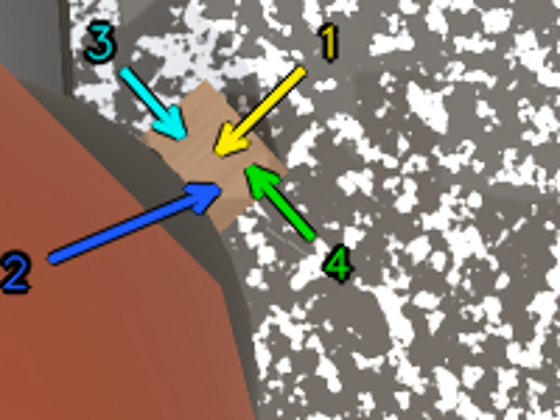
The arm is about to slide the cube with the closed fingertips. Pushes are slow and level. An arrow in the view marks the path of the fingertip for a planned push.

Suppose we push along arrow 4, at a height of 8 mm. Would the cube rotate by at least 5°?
Yes
